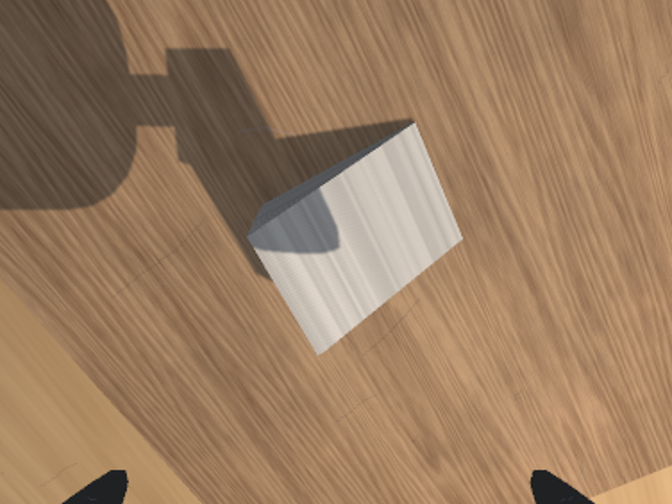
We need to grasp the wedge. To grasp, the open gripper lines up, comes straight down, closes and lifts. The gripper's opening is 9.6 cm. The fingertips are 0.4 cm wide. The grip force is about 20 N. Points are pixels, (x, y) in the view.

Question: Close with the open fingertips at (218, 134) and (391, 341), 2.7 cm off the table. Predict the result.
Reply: It's held firmly, and lifts cleanly.
